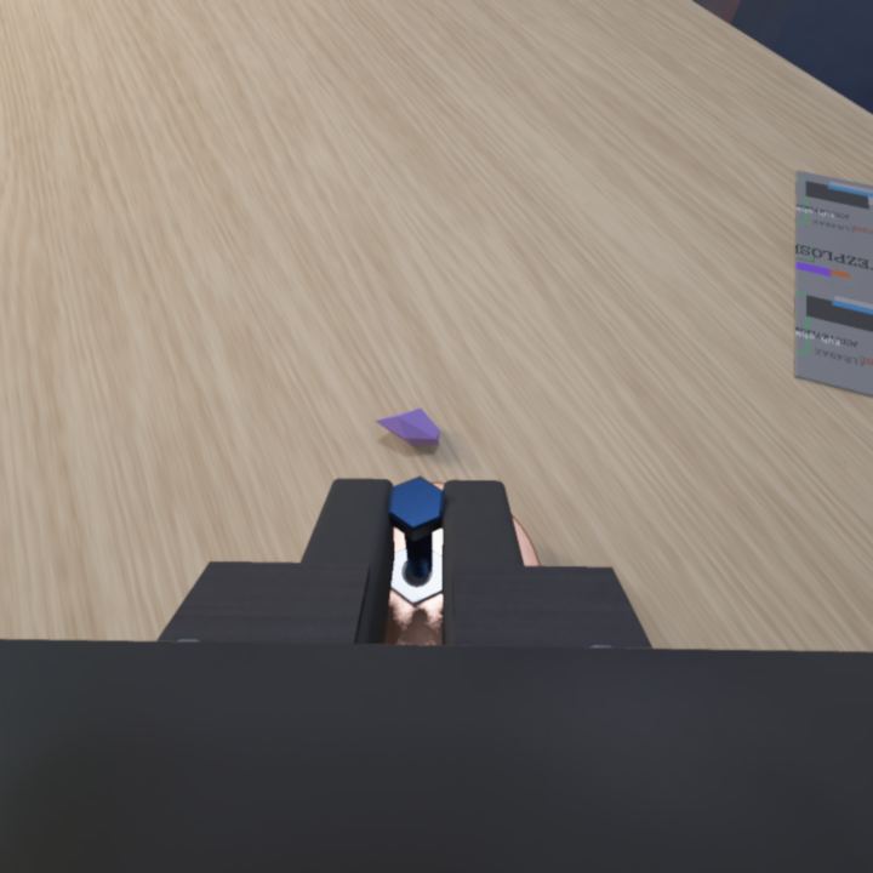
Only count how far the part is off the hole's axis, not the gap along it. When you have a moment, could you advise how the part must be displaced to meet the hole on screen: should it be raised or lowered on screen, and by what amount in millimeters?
Raised, 4 mm
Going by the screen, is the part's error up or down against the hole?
The error is down on the screen.
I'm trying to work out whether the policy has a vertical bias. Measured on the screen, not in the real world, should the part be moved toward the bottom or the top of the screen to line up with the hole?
Top
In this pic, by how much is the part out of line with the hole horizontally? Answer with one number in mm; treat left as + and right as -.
-1 mm
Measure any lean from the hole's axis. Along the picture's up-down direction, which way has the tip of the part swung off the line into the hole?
Downward
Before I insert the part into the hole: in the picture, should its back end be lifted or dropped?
Dropped
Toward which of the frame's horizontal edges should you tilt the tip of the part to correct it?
Toward the top edge
